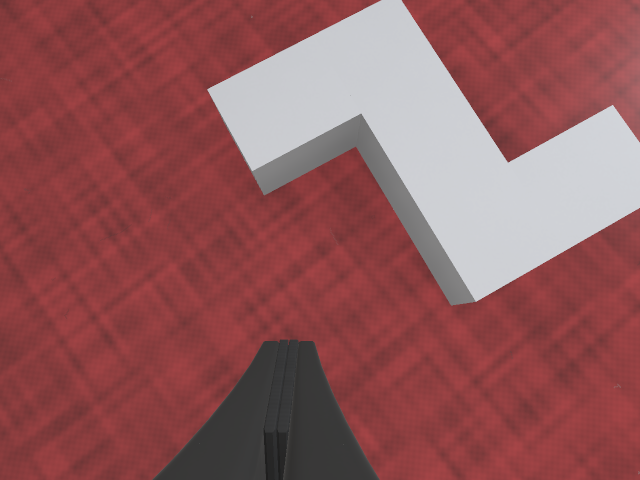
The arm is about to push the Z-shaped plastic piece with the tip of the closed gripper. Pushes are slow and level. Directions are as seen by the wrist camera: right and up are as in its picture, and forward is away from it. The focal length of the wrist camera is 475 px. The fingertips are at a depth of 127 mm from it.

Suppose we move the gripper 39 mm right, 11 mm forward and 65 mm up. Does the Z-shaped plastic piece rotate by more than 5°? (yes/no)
no
